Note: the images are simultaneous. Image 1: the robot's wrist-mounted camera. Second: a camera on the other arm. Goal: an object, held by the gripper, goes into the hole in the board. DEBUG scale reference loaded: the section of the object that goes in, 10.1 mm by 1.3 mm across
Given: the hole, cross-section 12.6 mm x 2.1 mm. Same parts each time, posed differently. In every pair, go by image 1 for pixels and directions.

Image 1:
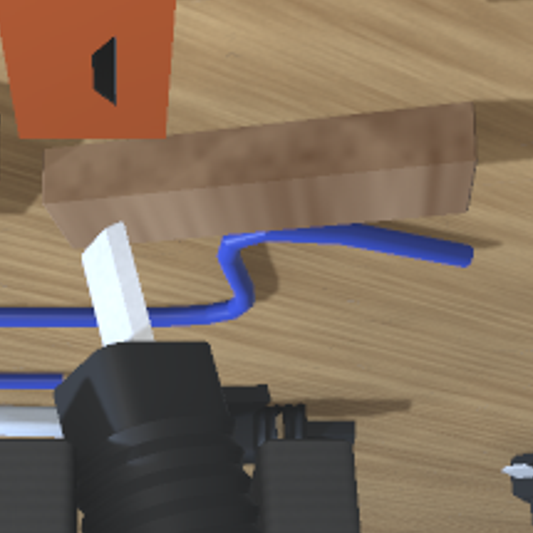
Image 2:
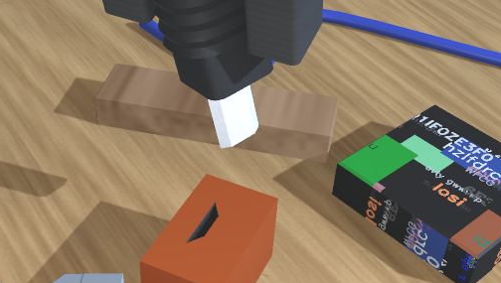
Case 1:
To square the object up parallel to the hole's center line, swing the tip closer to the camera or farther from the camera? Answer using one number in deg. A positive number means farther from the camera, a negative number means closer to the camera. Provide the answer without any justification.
-4

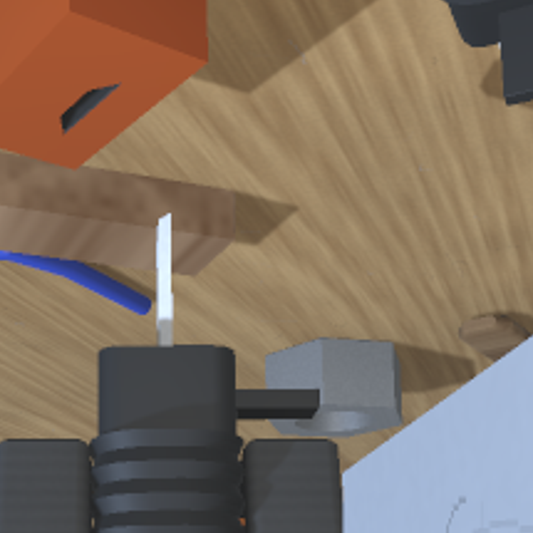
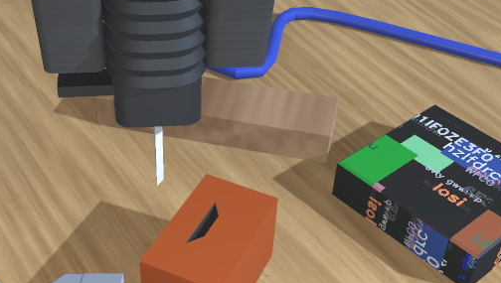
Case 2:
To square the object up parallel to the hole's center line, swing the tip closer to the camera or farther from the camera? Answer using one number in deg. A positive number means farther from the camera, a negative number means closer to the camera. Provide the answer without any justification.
0

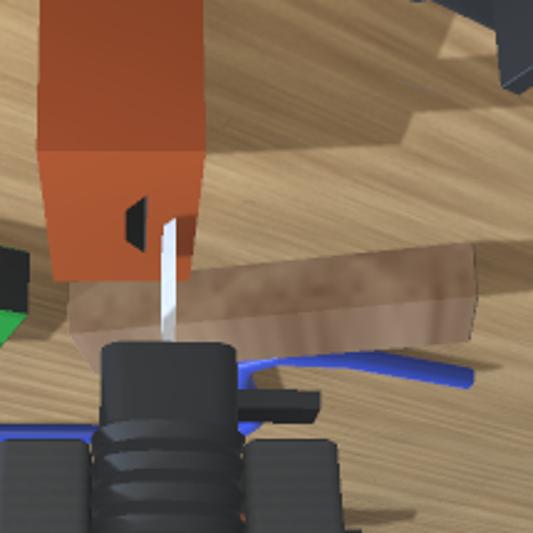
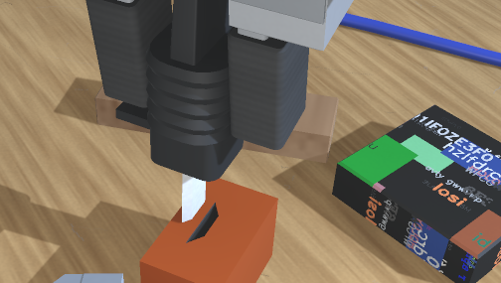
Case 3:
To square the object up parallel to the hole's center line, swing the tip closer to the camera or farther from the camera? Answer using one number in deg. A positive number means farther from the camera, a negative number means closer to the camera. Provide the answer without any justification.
0

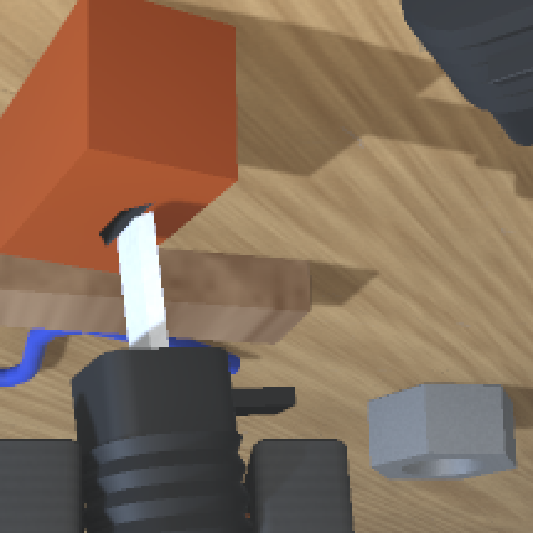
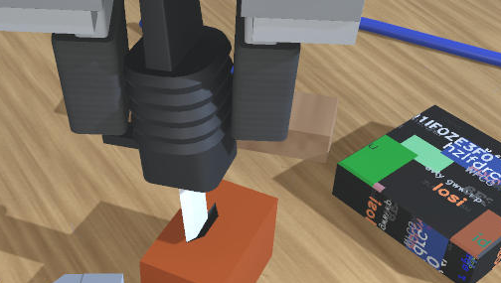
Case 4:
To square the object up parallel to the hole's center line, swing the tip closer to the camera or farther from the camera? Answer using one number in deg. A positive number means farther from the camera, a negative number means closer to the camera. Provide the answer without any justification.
3

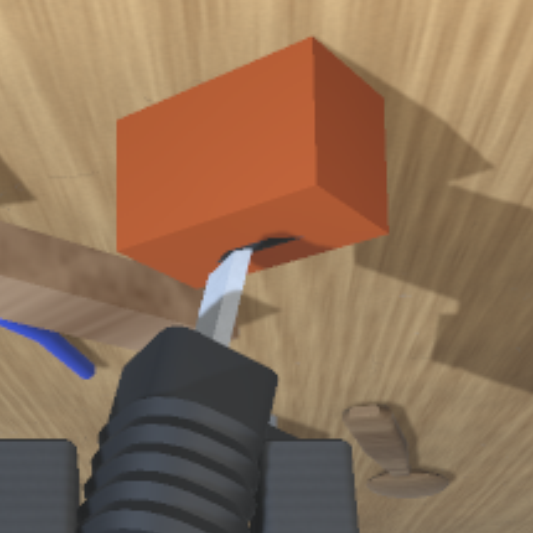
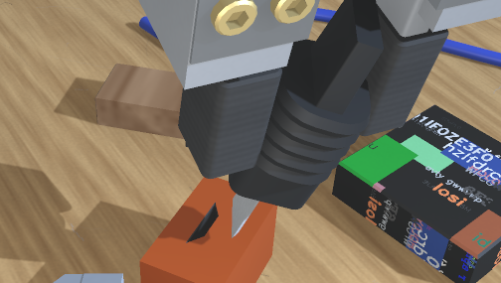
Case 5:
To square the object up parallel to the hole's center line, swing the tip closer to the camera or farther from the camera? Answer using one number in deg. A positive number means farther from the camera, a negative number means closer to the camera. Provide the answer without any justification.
-17

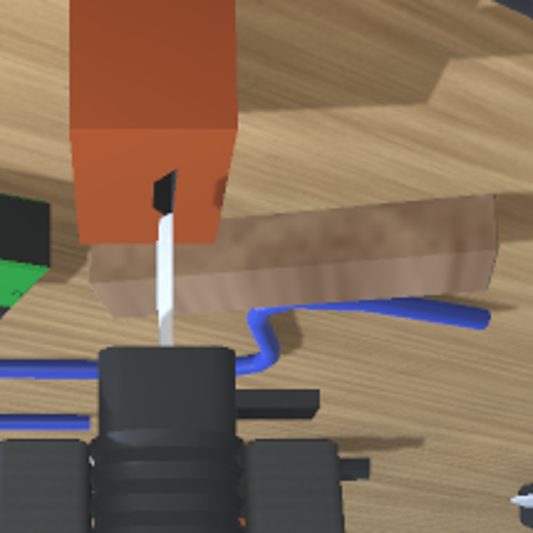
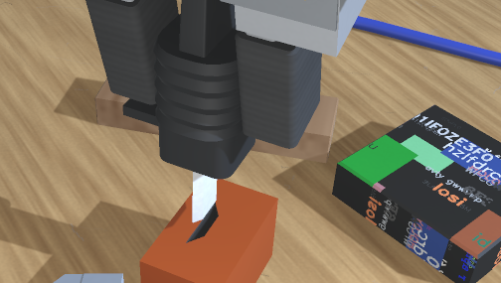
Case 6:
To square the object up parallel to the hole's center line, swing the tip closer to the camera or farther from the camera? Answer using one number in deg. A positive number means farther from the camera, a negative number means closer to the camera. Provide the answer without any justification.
0
